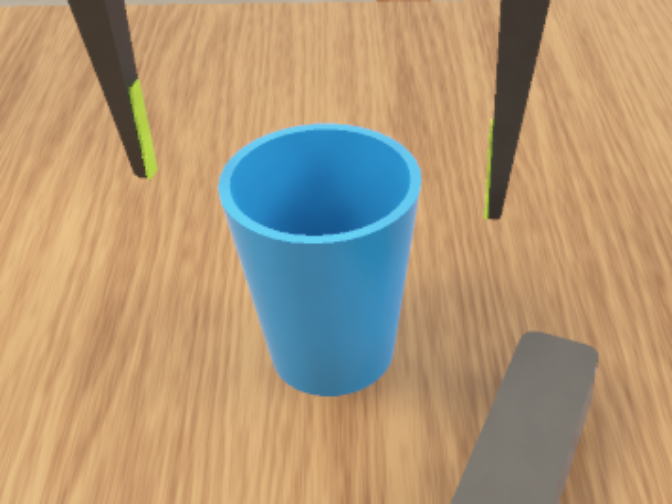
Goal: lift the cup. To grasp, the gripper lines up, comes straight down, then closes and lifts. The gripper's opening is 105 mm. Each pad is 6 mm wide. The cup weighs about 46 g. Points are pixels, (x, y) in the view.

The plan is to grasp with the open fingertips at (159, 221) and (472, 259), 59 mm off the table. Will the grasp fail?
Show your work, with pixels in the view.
Way in: clear.
The fingers overlap it by 20 mm from their tips.
Width at the pads: 61 mm
Once gripped, the pads press on it about 10° from head-on.
Weight: about 46 g
Center of mass: (327, 274), 8 mm horizontally from the middle of where it's gripped
The pads can hold that.
Answer: No
